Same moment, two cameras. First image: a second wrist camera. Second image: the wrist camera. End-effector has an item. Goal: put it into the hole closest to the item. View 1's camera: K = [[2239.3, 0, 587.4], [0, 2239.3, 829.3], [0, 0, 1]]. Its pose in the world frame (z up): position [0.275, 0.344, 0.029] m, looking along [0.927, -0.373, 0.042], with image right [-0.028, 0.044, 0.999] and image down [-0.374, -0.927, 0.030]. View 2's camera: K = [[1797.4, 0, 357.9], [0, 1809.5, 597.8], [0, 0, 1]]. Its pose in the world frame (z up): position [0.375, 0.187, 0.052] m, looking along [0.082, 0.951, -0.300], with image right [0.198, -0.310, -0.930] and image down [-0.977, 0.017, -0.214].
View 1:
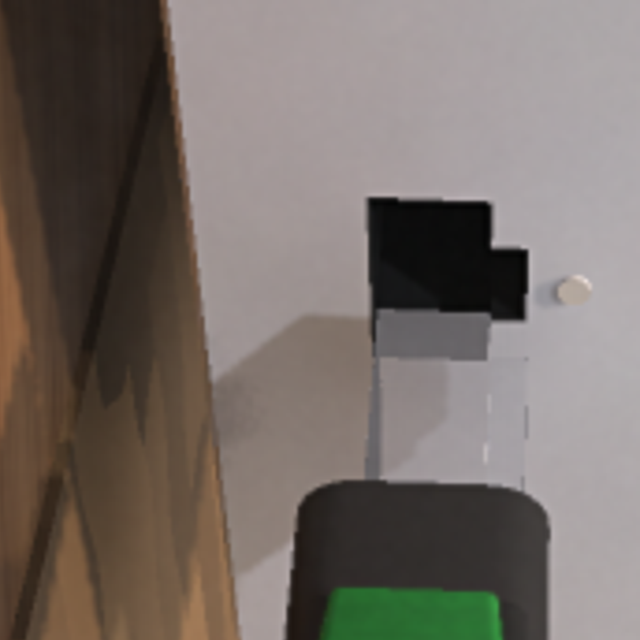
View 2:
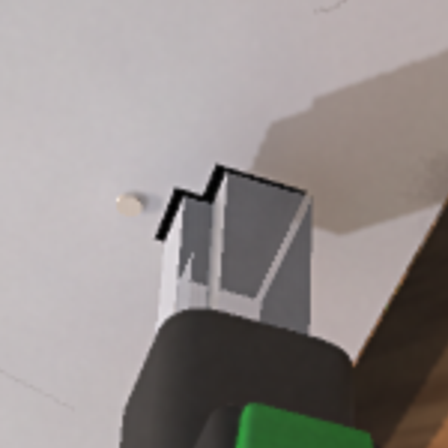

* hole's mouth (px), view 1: (430, 282)
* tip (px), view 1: (435, 382)
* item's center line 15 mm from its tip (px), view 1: (424, 568)
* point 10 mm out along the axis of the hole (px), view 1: (423, 399)
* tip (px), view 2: (244, 238)
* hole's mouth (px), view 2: (236, 234)
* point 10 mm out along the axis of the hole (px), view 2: (231, 327)
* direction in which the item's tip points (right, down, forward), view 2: [0.00, -0.81, 0.58]
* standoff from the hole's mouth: 4.5 mm
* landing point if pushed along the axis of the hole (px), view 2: (246, 197)
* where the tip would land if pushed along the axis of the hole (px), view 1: (437, 331)

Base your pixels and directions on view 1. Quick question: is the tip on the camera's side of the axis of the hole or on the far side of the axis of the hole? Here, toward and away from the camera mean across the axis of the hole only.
far side

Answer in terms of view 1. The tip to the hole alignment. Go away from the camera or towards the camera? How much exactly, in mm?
towards, 3.9 mm

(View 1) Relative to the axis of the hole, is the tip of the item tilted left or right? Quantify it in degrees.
0 degrees

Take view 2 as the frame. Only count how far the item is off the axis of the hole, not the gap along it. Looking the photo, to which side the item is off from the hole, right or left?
Right

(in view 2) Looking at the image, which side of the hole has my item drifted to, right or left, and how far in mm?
Right, 0.6 mm
